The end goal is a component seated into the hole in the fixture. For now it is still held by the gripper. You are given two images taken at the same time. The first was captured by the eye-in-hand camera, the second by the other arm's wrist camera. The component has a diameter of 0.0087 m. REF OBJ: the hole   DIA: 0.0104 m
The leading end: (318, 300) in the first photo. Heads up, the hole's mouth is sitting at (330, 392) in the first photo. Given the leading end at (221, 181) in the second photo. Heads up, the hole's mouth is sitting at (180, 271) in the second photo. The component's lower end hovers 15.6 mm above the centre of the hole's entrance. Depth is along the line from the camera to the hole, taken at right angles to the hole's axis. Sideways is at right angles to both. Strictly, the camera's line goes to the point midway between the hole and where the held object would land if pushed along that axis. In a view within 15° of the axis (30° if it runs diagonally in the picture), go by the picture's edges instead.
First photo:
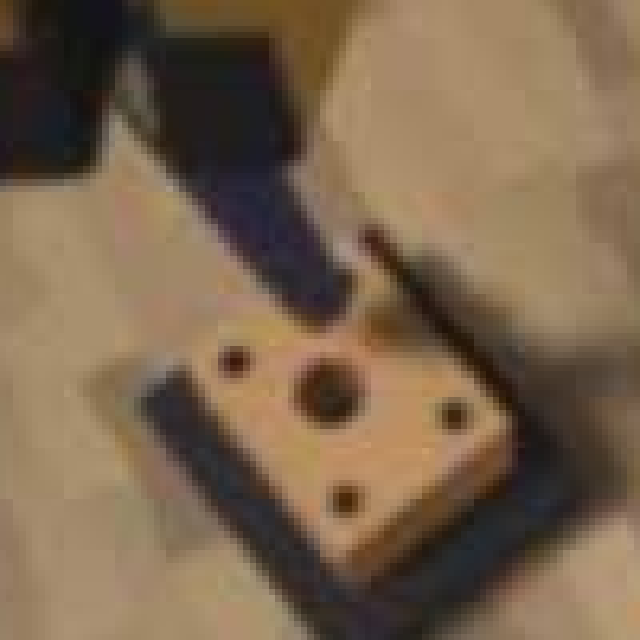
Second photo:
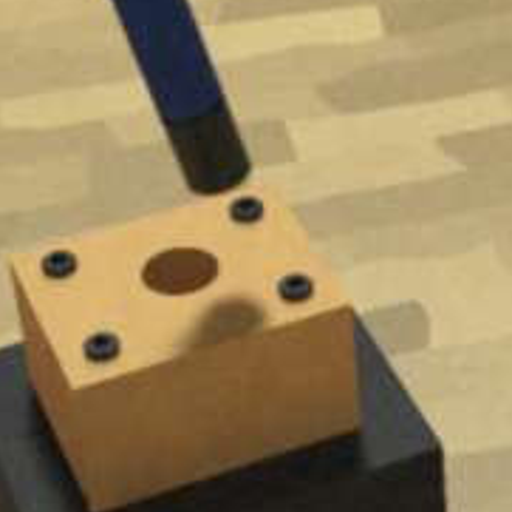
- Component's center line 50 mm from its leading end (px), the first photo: (269, 229)
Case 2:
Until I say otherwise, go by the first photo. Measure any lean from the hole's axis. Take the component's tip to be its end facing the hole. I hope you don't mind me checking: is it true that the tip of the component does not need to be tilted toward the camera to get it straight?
No
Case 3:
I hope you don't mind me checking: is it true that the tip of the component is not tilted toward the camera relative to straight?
Yes
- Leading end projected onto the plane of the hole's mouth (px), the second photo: (233, 276)
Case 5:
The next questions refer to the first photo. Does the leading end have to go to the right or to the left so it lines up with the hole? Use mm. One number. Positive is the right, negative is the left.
-2.0
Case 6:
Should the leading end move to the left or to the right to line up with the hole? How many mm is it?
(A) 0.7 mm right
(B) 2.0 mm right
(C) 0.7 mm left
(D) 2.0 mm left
D
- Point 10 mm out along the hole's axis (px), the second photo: (172, 210)
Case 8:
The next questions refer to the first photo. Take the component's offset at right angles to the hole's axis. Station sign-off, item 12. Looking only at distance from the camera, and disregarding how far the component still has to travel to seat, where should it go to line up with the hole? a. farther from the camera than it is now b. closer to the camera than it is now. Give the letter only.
b
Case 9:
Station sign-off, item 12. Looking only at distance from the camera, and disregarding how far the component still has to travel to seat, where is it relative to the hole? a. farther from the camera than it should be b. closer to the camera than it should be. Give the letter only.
a
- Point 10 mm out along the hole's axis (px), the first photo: (322, 367)
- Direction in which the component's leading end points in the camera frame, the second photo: [0.25, 0.82, 0.52]
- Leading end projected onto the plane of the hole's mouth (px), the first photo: (330, 343)
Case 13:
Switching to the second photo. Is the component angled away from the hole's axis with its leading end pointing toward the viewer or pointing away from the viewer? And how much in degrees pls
Toward, 5°
